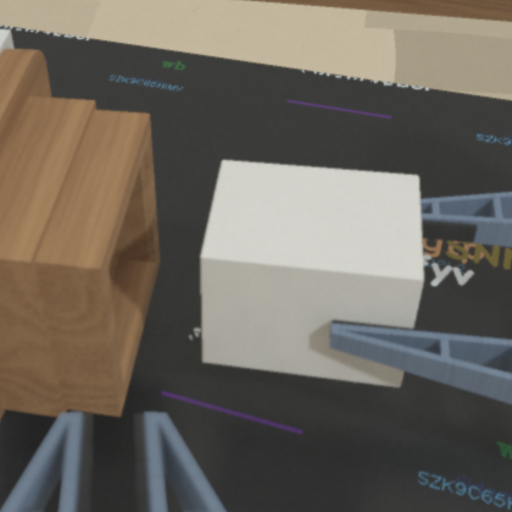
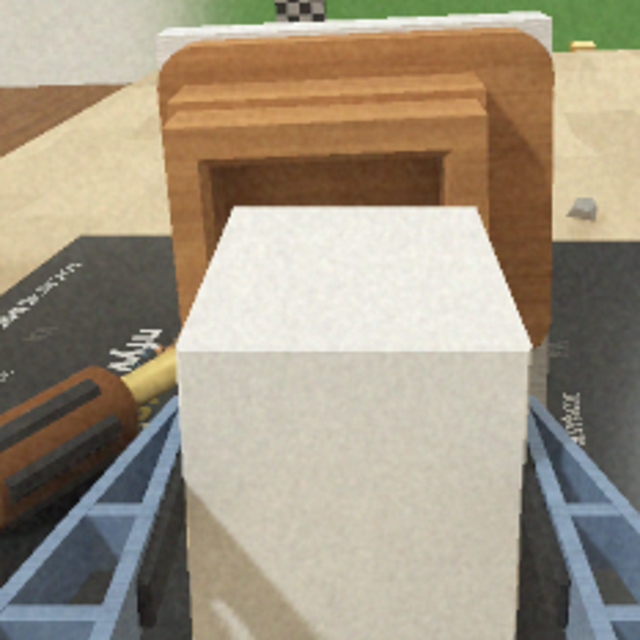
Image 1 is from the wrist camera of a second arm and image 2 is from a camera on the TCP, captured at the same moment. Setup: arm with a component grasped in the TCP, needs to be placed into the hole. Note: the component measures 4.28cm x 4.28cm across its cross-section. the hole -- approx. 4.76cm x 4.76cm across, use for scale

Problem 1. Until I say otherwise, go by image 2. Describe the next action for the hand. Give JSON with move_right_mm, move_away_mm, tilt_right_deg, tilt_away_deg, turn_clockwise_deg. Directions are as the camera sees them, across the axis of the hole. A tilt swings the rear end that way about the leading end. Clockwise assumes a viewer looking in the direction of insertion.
{"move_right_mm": -4.7, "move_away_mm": 0.8, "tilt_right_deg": 0, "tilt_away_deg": 0, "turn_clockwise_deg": -3}
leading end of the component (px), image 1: (211, 260)
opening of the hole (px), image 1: (135, 264)
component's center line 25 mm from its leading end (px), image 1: (296, 269)
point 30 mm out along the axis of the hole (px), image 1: (234, 275)
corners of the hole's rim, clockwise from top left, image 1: (145, 153), (154, 262), (124, 376), (110, 267)
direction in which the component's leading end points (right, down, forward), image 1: [-0.97, -0.09, 0.22]
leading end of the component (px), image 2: (354, 316)
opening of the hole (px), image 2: (332, 275)
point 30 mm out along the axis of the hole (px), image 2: (328, 337)
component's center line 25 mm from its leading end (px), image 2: (354, 381)
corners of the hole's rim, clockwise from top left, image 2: (208, 169), (444, 159), (449, 374), (227, 382)
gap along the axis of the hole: 23 mm
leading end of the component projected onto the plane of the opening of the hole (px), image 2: (355, 272)
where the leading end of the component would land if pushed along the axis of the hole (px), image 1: (138, 252)
